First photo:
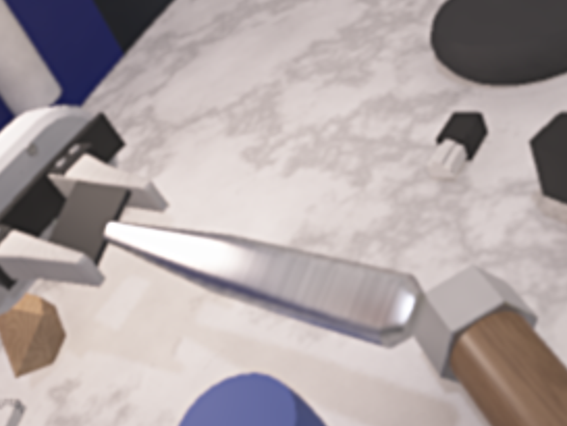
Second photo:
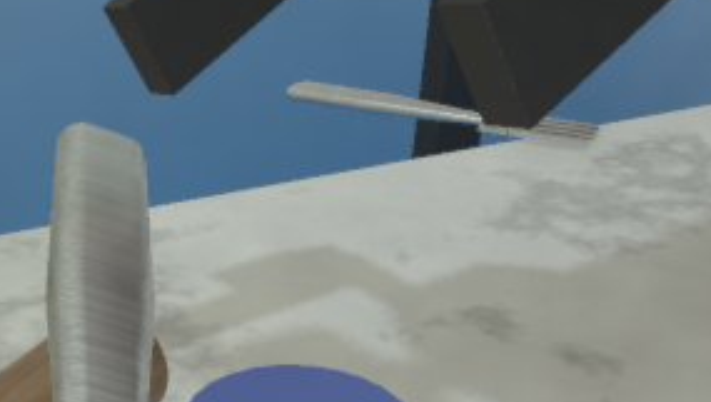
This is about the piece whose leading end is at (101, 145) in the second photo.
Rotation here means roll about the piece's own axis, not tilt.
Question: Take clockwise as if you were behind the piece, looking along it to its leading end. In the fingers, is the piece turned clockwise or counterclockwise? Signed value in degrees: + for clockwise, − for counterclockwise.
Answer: 19
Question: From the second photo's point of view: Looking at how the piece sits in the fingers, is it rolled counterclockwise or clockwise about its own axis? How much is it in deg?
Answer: 19° clockwise
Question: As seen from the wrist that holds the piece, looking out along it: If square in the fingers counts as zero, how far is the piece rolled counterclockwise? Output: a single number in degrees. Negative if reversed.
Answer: -19
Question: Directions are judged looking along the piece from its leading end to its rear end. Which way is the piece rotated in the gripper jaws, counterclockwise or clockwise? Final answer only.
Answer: Counterclockwise
